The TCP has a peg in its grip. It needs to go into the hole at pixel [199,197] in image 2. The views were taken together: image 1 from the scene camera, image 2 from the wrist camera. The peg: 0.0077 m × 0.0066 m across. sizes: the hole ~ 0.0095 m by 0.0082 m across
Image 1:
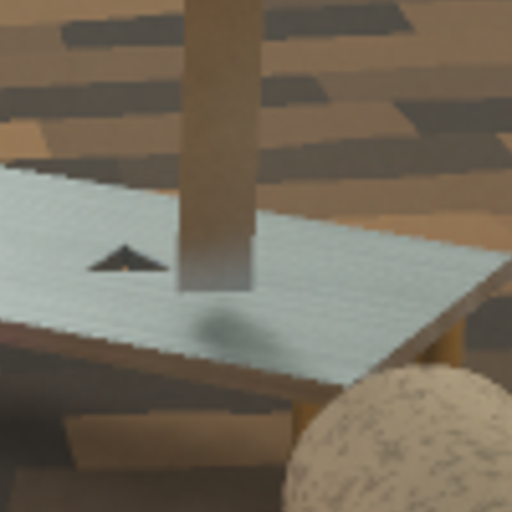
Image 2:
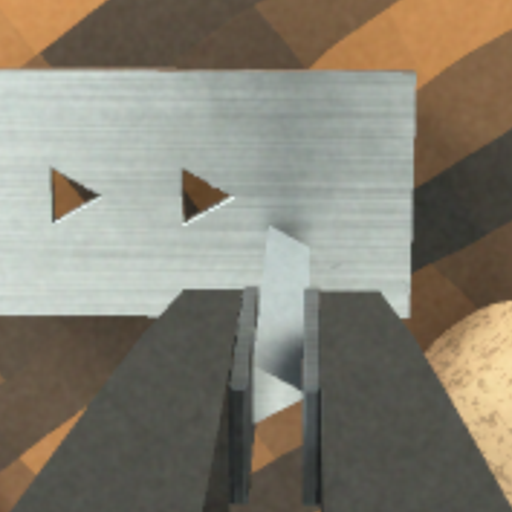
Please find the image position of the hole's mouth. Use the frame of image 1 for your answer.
(127, 262)
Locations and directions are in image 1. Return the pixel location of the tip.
(212, 284)
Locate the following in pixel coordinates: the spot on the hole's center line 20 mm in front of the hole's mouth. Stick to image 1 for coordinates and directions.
(131, 80)
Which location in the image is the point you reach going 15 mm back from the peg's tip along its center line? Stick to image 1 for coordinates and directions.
(217, 144)
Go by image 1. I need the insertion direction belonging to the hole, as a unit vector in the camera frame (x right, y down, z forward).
[0.05, 0.89, 0.45]
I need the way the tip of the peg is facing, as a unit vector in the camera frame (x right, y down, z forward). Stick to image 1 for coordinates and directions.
[0.05, 0.89, 0.45]
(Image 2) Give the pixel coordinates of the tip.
(282, 247)
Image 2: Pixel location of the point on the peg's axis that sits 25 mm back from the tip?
(278, 304)
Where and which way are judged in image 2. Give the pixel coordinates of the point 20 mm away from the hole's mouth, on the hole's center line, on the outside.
(187, 235)
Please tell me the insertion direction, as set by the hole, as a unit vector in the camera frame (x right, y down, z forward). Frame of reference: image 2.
[0.02, -0.24, 0.97]
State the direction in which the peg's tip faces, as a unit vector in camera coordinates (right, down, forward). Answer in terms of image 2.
[0.02, -0.24, 0.97]
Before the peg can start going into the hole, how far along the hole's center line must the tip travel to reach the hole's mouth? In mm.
2.4 mm
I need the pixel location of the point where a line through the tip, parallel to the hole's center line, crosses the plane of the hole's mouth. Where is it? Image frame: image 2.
(282, 242)
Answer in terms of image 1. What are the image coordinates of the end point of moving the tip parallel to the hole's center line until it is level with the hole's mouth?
(211, 307)
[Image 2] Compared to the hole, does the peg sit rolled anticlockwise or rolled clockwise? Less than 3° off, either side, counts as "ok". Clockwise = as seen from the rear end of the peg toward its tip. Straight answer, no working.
ok
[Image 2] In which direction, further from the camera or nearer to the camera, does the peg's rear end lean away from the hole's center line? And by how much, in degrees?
0°
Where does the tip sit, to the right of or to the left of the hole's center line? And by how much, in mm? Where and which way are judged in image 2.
Right, 14.7 mm
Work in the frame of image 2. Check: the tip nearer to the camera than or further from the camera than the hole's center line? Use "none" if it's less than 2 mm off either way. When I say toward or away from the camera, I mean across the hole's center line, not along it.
Further
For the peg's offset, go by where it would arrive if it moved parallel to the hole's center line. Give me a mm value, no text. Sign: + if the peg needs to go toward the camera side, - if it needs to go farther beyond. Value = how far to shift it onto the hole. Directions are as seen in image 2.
5.0
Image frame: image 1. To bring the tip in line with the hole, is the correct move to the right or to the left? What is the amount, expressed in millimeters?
Left, 8.8 mm
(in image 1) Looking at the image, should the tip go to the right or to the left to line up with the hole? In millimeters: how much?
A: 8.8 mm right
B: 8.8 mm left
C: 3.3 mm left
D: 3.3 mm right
B
